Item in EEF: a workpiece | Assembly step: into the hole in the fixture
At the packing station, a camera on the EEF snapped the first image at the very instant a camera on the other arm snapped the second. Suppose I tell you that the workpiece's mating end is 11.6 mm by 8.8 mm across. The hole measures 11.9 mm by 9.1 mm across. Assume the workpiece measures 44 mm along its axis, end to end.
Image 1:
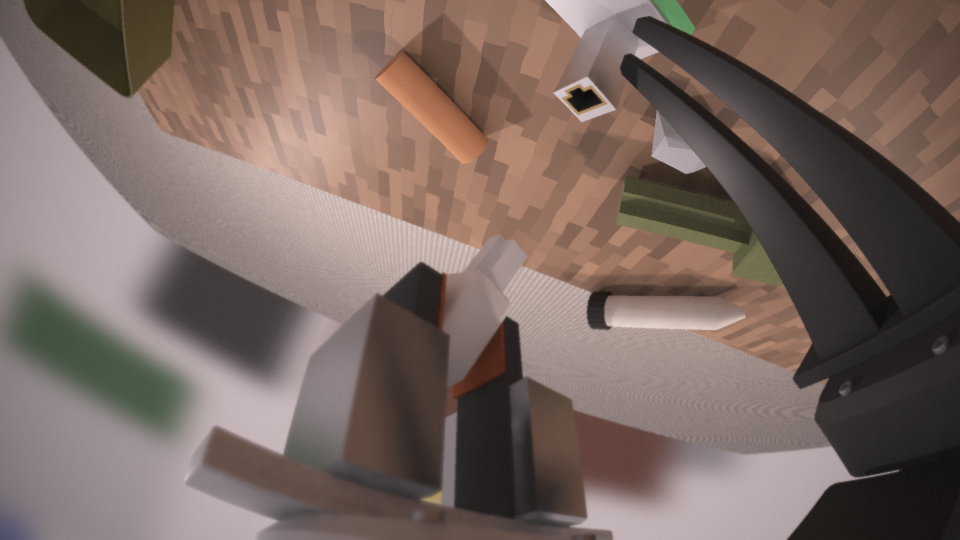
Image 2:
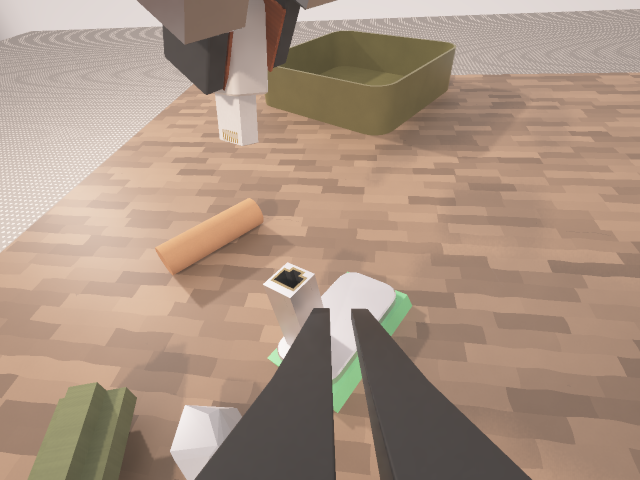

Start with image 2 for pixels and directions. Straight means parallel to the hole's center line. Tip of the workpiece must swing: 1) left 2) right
2
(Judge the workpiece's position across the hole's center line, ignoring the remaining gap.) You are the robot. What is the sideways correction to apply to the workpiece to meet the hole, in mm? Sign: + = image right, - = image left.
+1.1 mm
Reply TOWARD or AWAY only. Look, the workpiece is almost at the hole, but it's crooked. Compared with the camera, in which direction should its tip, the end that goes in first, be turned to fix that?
AWAY
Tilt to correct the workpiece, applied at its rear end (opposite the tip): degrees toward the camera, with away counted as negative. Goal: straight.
4°
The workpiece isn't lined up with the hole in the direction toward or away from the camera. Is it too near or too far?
Too far
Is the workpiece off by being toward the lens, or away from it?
Away from the lens, 3.5 mm.
